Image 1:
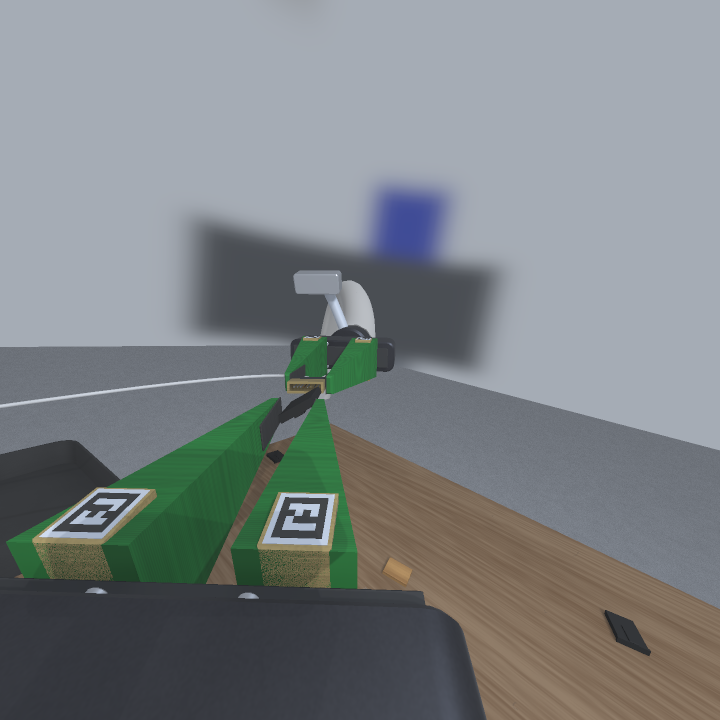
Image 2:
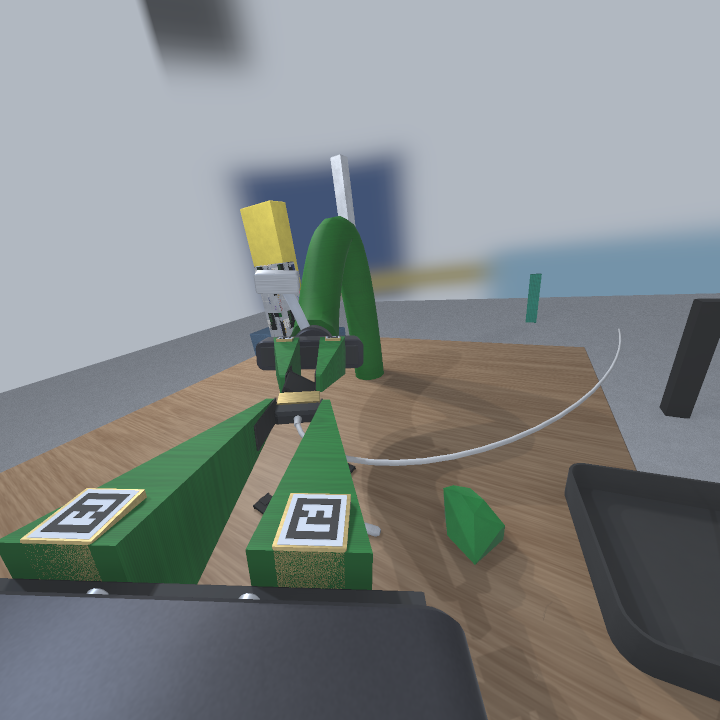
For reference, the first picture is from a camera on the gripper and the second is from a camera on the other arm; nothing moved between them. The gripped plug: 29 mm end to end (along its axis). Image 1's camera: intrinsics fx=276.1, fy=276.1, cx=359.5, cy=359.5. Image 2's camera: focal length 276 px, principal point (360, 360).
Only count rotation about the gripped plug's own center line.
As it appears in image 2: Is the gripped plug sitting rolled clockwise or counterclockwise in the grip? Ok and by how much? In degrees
Clockwise, 30.6°
